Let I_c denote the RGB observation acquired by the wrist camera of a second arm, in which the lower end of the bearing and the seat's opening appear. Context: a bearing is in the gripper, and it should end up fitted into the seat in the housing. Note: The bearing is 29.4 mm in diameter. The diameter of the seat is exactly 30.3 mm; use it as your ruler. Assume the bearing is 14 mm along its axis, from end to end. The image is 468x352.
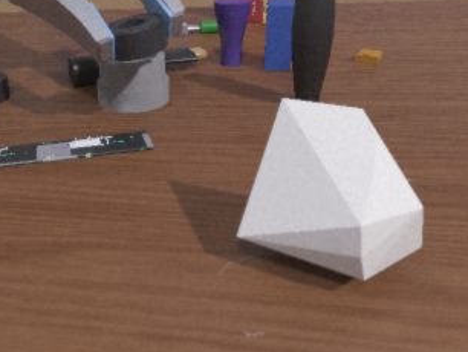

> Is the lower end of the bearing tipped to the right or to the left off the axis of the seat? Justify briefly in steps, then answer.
Lower end at [139, 49]
10 mm back along its center line: [135, 30]
If it were straight, that would be at [138, 29]
The difference has a component of 3.7 px to the left
At about 2.01 px/mm, that's 3.7 / 2.01 = 1.8 mm
Its top leans asin(1.8 / 10) = 10° that way, so its lower end points to the right
So: right

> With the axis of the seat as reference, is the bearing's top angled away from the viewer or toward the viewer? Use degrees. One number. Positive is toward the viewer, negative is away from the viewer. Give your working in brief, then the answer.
If it were straight, the bearing would be seen about 75° from end-on
It's seen about 71° from end-on
Its top leans 75 - 71 = 4° toward the viewer, so its lower end points away from the viewer
So: +4
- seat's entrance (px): [131, 54]
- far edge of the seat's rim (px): [131, 48]
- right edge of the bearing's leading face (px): [168, 42]
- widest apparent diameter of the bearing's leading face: 58 px
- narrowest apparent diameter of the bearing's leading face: 19 px
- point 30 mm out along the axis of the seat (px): [128, 3]
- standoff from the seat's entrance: 12.6 mm
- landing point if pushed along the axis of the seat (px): [140, 73]
